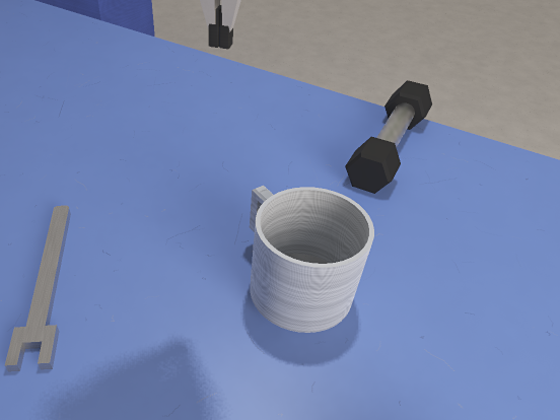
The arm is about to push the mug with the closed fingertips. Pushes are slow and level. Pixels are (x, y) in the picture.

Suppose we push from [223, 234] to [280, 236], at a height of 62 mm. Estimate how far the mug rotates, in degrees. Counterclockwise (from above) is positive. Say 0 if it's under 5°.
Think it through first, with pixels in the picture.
In the picture, it goes mostly right.
The center of mass is at [301, 261]. Projected to the push's height, it's at [306, 234].
The push's line passes through the center of mass.
Pushing right, through the center of mass, slides it with almost no turn.
Answer: 0
